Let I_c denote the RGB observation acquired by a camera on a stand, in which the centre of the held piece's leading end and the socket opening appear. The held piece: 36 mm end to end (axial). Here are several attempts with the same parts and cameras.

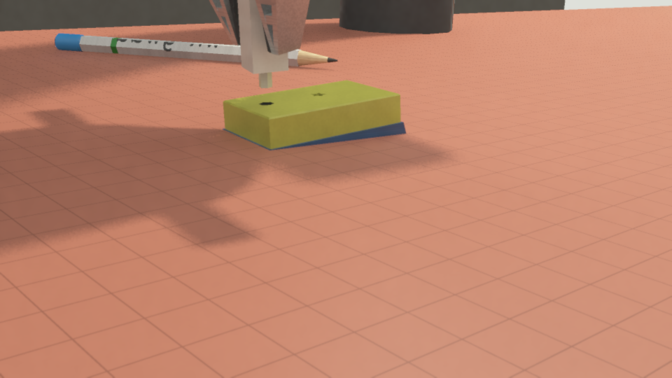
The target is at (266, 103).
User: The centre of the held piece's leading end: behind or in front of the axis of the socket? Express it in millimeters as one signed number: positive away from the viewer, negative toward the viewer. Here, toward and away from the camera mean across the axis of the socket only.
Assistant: 2
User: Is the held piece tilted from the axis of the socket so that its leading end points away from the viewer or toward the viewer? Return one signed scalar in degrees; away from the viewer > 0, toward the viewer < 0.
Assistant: 1
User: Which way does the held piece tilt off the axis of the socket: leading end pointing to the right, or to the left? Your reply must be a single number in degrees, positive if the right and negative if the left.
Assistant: -1
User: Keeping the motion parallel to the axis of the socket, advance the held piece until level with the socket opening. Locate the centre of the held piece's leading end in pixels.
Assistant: (266, 102)
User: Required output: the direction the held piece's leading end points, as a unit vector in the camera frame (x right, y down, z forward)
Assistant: [0.02, 0.94, 0.35]
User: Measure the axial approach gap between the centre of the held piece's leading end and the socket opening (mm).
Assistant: 4 mm

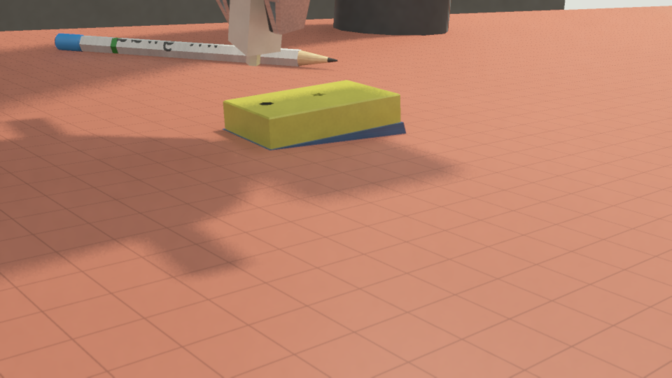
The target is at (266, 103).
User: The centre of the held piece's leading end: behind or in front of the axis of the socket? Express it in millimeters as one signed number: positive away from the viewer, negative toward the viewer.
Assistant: -2
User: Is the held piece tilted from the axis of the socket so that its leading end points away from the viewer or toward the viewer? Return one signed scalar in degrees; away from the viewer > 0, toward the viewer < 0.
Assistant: 15
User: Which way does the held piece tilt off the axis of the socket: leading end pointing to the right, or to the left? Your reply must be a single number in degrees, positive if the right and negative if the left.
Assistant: -7
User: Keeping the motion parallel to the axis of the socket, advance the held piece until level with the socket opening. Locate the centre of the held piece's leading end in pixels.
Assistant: (255, 105)
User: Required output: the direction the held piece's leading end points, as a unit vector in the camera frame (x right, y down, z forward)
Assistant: [-0.12, 0.83, 0.54]
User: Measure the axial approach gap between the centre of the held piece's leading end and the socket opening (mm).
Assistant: 12 mm

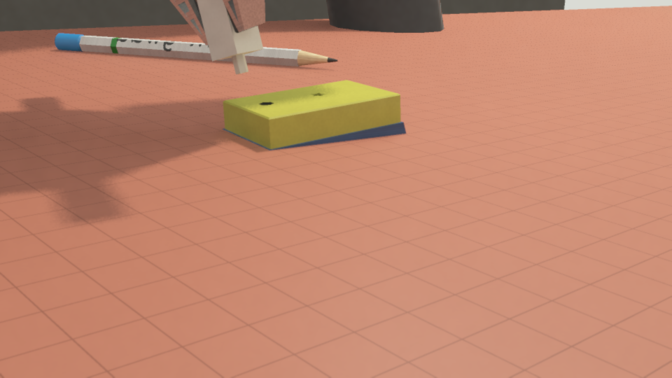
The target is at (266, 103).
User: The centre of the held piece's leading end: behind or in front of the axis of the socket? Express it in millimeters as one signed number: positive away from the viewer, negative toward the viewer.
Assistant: 7
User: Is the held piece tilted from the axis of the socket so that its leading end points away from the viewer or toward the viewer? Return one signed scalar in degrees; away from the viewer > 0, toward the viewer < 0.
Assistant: -12
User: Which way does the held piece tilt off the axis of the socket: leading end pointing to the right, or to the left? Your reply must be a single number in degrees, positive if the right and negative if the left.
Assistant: 10
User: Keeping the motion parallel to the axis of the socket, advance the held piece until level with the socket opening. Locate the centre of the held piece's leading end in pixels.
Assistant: (244, 99)
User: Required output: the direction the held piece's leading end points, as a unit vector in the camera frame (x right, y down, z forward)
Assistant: [0.23, 0.96, 0.14]
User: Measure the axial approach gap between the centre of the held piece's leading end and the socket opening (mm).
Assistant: 8 mm

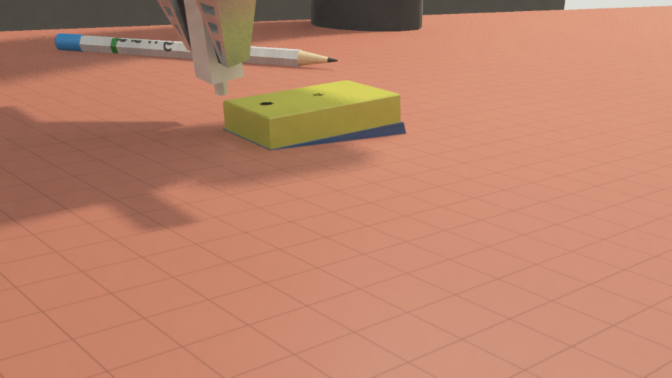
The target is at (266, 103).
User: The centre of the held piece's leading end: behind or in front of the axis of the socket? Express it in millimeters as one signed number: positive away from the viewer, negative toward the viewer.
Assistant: 11
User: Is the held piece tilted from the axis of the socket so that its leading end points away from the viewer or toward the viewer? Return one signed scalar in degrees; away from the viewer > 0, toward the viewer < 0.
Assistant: 6
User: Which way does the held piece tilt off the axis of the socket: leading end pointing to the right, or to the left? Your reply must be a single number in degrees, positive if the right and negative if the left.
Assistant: 3
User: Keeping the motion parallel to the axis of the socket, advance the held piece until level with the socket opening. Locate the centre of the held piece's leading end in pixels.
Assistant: (222, 97)
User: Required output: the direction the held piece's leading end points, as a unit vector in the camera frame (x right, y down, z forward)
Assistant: [0.07, 0.90, 0.43]
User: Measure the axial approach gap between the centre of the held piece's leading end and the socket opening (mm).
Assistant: 1 mm

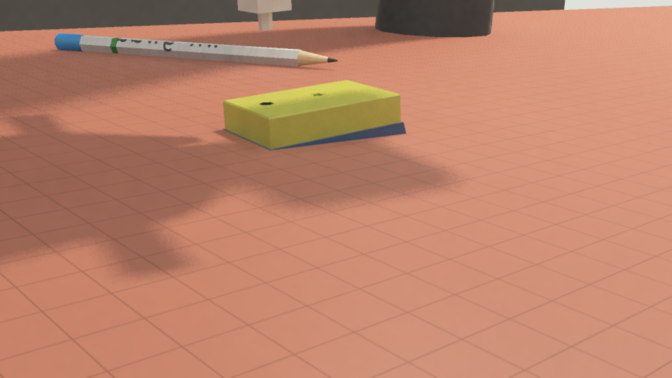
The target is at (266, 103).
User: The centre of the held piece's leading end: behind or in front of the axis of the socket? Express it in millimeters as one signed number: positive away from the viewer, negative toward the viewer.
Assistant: -3
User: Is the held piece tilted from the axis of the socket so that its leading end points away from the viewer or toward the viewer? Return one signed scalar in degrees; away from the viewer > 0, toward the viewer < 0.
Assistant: 0
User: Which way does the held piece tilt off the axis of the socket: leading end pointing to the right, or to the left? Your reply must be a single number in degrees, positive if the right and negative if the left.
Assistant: 0
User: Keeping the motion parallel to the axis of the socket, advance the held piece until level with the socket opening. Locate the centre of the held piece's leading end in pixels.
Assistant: (270, 105)
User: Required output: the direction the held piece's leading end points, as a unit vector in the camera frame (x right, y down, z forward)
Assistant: [0.03, 0.94, 0.33]
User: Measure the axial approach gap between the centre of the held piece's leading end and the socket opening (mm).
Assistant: 21 mm

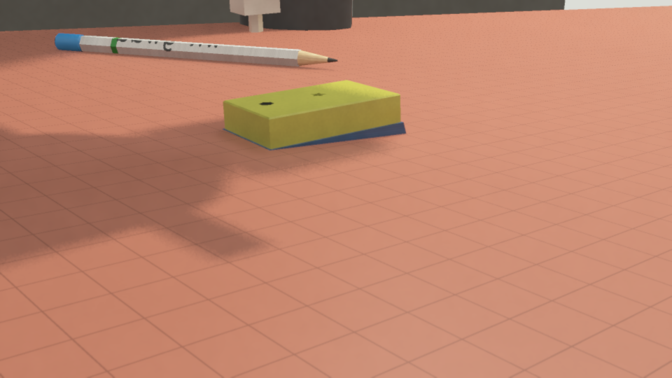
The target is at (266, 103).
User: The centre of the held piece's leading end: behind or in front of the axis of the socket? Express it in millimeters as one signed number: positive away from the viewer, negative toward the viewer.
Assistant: -1
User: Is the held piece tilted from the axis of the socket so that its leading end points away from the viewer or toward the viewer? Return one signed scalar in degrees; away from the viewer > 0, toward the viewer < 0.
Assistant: 0
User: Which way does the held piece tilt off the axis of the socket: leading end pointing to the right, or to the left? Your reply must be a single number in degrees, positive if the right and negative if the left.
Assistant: 0
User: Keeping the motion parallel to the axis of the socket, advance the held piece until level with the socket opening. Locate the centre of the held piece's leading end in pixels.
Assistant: (260, 104)
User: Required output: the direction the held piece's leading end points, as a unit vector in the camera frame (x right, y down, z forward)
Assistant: [0.03, 0.94, 0.33]
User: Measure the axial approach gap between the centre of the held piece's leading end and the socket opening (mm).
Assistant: 20 mm

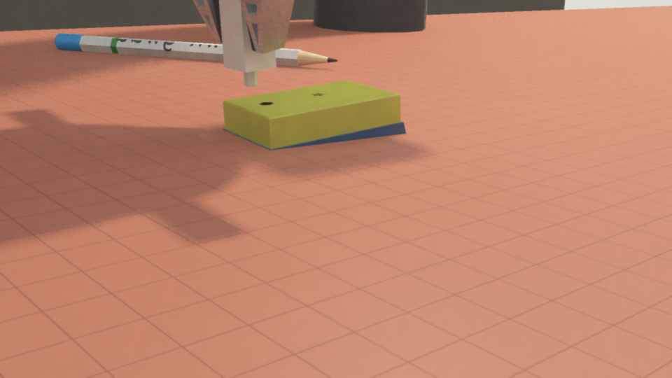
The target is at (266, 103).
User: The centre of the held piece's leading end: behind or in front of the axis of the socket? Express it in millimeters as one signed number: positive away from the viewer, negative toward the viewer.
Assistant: 3
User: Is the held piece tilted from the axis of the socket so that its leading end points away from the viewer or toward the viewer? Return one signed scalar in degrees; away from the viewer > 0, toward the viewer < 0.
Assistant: 0
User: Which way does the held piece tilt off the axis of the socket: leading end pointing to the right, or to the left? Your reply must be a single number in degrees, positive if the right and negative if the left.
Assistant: 0
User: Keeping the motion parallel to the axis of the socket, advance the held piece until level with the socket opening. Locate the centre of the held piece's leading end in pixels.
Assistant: (252, 102)
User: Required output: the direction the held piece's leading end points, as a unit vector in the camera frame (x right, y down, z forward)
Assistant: [0.03, 0.94, 0.33]
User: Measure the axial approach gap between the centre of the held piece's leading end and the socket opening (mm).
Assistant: 5 mm
